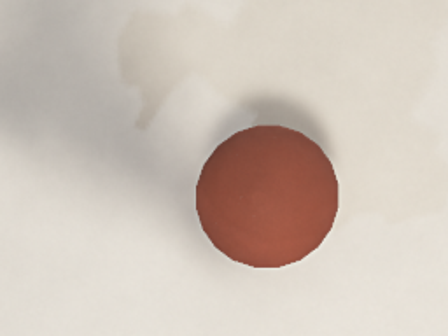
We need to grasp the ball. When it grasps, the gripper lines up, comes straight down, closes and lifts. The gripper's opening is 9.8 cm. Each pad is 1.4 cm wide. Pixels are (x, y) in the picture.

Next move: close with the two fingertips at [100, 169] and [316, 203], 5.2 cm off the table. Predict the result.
A finger hits the ball on the way in.
